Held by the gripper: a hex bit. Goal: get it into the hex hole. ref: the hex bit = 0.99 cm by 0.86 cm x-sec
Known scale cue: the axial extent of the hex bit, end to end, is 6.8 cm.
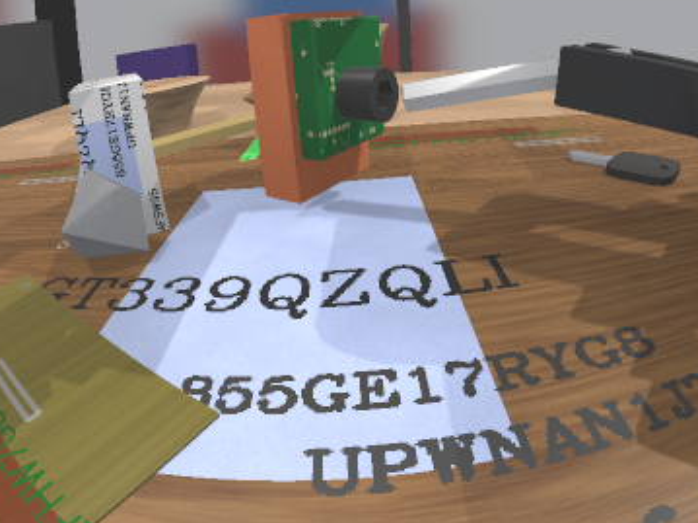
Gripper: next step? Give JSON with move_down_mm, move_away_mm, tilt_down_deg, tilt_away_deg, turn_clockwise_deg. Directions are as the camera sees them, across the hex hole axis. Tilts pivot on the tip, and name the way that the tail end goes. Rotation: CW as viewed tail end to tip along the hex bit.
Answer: {"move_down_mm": -0.5, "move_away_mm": 0.7, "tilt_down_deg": 12, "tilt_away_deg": -10, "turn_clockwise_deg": -1}
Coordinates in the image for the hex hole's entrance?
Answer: (385,95)
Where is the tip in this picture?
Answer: (406,97)
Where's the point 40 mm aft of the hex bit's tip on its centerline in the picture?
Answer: (537,75)
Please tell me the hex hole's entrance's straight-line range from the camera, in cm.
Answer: 14.5 cm
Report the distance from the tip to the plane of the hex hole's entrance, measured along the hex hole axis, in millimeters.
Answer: 8.0 mm
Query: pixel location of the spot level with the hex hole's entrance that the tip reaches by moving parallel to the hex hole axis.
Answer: (383,96)
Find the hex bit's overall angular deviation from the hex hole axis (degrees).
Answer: 16°
